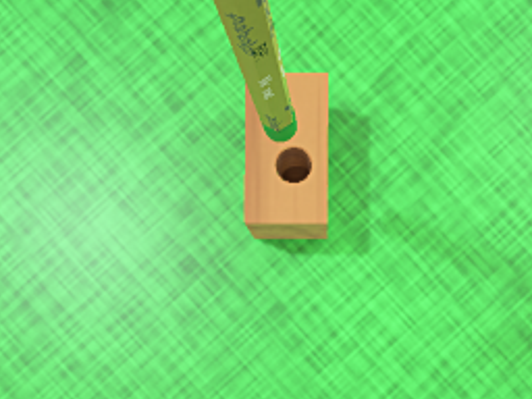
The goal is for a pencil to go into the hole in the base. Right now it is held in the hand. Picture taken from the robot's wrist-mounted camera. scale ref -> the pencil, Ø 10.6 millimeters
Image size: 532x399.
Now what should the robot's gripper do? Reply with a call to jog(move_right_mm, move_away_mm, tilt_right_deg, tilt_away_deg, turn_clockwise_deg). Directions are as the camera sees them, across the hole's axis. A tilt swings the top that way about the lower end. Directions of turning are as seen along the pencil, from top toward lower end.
jog(1.7, 0.5, 2, 1, 0)
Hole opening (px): (293, 164)
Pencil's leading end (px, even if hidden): (280, 126)
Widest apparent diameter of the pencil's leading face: 27 px
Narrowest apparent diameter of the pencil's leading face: 27 px
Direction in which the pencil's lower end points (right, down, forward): [0.01, 0.00, 1.00]
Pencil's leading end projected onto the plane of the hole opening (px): (289, 167)
